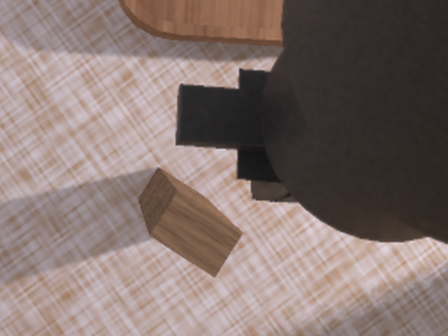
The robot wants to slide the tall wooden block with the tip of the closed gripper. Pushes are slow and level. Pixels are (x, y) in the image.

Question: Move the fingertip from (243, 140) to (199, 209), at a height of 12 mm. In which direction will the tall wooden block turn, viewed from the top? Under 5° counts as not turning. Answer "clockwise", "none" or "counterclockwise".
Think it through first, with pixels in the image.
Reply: In the image, it goes mostly down.
The center of mass is at (182, 213). Projected to the push's height, it's at (173, 200).
The push's line passes right of the center of mass.
Pushing down, right of the center of mass, turns it clockwise.
Answer: clockwise
